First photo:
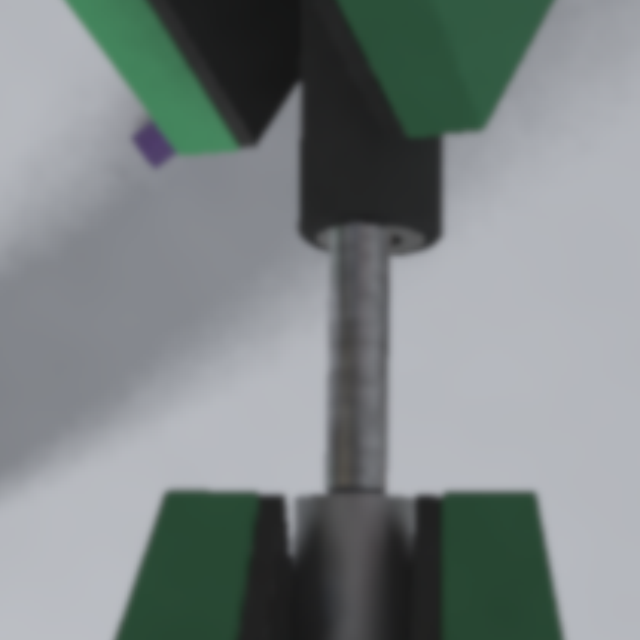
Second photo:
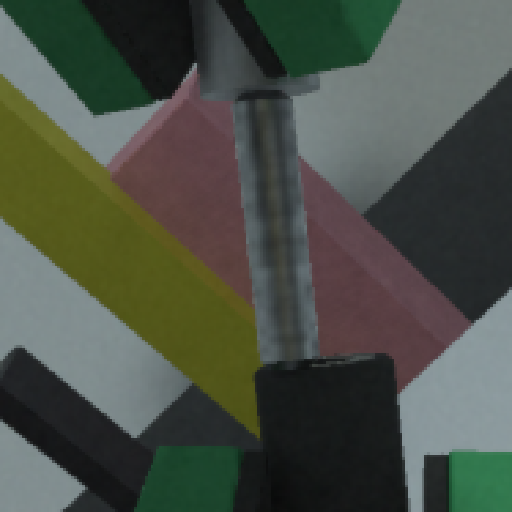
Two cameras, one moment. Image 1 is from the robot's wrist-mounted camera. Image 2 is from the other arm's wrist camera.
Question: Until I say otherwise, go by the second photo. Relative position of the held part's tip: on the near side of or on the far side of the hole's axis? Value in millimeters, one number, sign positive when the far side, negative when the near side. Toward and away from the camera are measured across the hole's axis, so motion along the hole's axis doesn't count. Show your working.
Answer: The second photo: leading end at (291, 367), hole at (323, 361)
The first photo: leading end at (360, 224), hole at (370, 239)
Let g be the gap along the axis, d the offset away from the second photo's camera, and s the offset to the right in the second photo
s ≈ -2.2 mm
In the second photo it looks -0.2 mm out along the axis: 1.0 g + 0.09 d = -0.2
In the first photo it looks -0.7 mm across the axis (right is positive): 0.66 d - 0.75 s = -0.7
Solving: g = 0.1 mm, d = -3.6 mm
=> -3.6

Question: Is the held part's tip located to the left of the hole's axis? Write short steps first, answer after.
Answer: Leading end at (291, 367), hole at (323, 361)
Gap along the axis ≈ 0.2 mm
Pushed straight in, it lands at (291, 369)
Its miss has a component of 32.5 px left
Scale that way ≈ 14.61 px/mm
Offset = 32.5 / 14.61 = 2.2 mm
=> Yes
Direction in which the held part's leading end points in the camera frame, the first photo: [0.01, -0.99, 0.14]
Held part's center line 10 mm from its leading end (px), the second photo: (274, 217)
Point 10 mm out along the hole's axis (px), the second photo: (307, 217)
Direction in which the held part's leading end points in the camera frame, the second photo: [0.09, 0.98, 0.15]
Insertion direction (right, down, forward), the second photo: [0.10, 0.98, 0.15]
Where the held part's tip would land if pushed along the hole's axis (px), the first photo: (360, 221)
